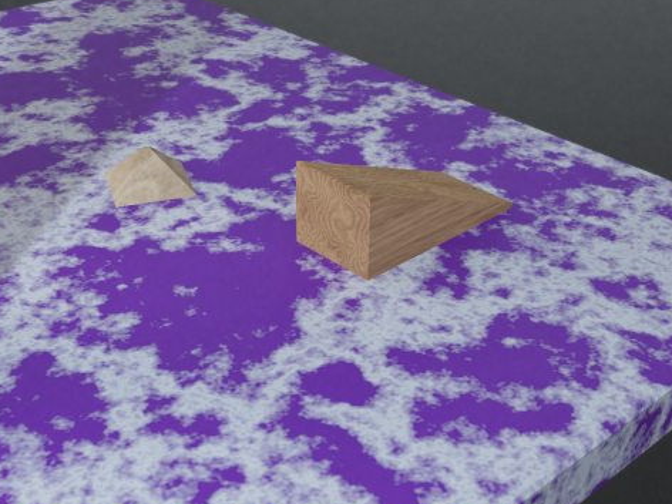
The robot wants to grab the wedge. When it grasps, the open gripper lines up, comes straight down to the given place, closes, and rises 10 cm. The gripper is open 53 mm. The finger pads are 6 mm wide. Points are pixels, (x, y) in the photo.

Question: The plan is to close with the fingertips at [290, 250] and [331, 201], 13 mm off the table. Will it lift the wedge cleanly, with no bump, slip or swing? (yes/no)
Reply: no
